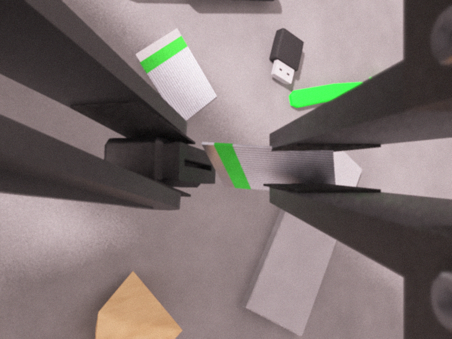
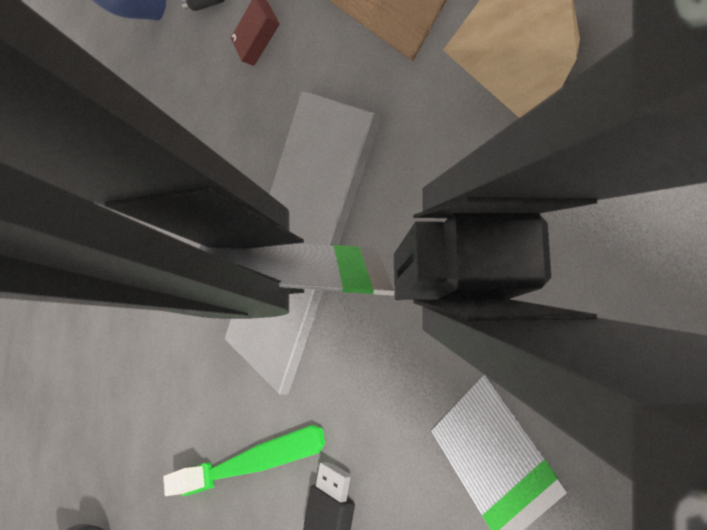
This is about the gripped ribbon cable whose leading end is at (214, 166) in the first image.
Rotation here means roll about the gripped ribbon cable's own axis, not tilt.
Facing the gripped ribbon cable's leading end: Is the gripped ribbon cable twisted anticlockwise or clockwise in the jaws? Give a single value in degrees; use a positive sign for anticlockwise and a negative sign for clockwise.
31
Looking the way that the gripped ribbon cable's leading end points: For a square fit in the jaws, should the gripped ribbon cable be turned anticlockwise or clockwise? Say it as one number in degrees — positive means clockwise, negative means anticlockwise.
-31
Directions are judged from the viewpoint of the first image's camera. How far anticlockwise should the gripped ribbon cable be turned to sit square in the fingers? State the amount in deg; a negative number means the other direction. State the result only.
31
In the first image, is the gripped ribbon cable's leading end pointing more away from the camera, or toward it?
away
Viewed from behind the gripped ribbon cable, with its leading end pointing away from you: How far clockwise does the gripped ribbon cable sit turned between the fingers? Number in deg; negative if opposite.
31
